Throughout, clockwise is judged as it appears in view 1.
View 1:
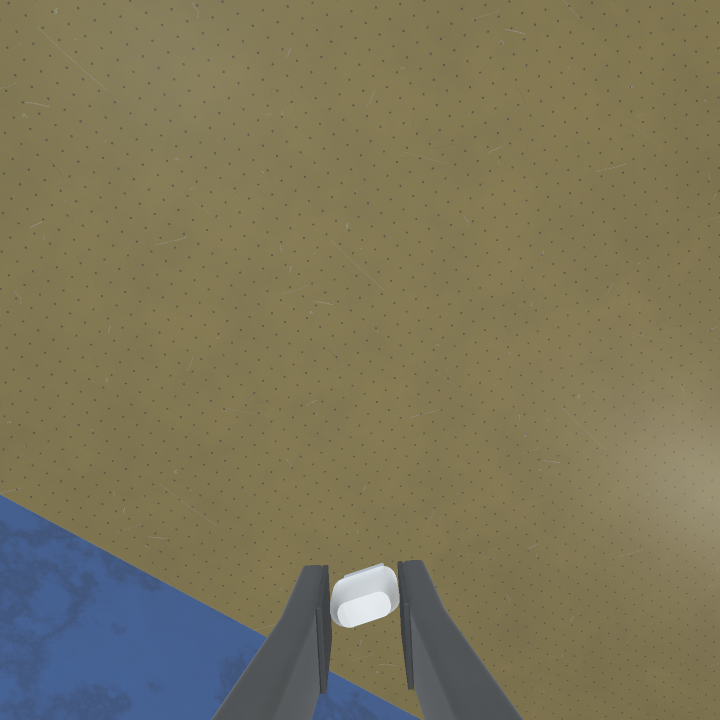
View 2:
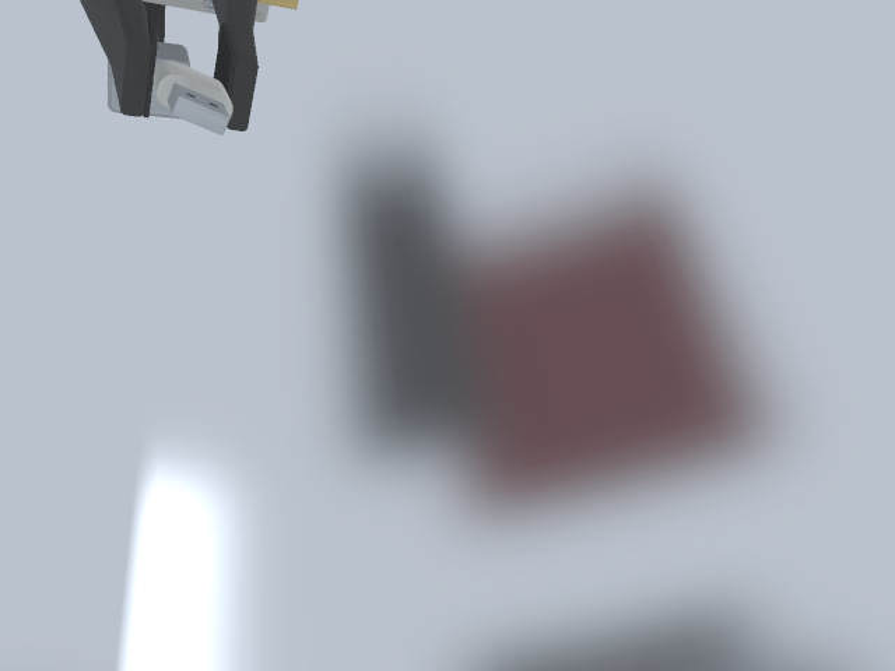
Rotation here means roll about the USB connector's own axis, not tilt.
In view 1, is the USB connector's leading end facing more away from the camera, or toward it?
Away
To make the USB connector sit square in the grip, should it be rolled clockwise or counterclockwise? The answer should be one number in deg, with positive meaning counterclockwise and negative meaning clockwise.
-15
